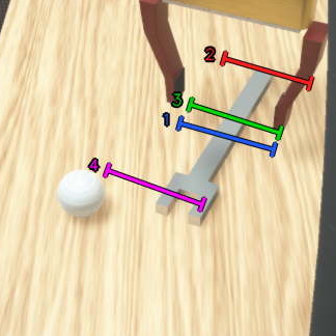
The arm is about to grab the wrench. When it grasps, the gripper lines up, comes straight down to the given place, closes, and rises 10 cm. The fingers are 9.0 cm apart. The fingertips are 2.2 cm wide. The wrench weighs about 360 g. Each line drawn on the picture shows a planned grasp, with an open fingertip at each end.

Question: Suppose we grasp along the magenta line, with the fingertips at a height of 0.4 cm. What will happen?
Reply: A finger hits the wrench on the way in.
